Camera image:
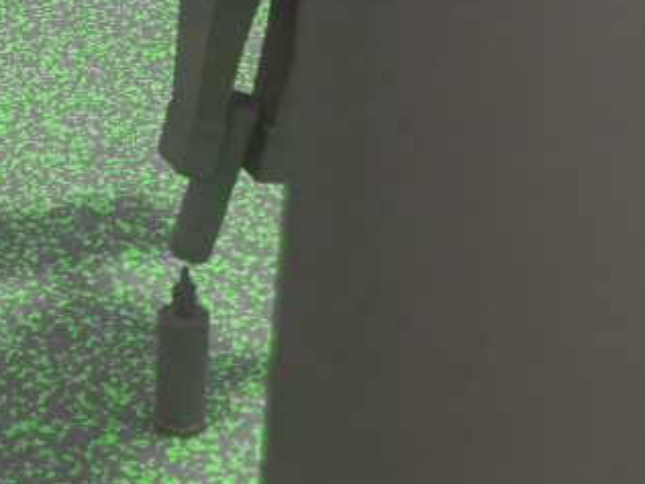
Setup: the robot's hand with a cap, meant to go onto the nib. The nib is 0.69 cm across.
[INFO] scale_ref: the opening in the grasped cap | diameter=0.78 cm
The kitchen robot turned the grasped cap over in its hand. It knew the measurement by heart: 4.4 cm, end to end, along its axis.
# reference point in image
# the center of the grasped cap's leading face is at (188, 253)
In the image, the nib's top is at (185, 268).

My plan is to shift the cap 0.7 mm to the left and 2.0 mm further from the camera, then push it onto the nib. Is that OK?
Not yet. Swing the cap's back end 14° to the left, pivoting on its leading end. Then make that move, and guide it straight on.
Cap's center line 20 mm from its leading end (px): (211, 185)
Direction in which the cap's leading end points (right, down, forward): [-0.24, 0.80, 0.54]
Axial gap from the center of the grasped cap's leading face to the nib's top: 5.4 mm
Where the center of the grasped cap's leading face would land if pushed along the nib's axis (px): (187, 272)
